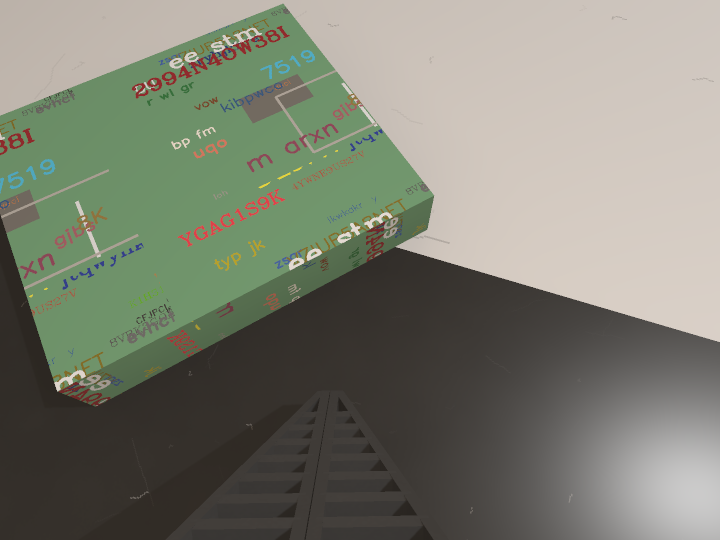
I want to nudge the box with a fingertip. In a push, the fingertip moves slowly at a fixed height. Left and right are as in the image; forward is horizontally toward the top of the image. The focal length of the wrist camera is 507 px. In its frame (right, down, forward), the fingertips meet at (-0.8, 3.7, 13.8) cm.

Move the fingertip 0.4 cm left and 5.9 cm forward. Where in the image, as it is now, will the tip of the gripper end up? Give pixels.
(322, 219)

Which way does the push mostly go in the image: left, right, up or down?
up

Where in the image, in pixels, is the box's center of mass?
(201, 178)

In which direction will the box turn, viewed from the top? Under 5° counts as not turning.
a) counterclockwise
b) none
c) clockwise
a
